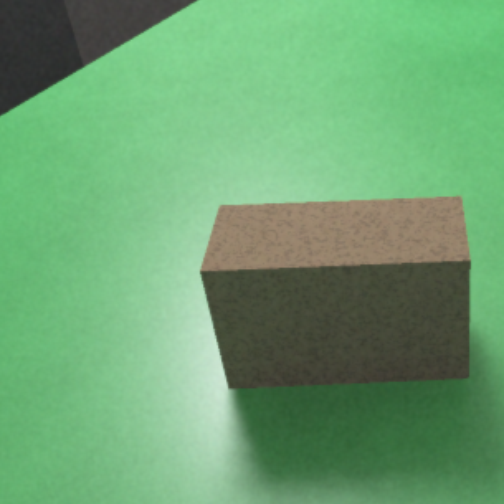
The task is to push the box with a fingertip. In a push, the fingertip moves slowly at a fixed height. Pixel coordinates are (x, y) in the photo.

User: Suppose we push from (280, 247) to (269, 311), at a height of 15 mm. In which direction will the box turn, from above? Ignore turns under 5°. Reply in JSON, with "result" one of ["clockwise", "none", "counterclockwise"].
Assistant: {"result": "counterclockwise"}
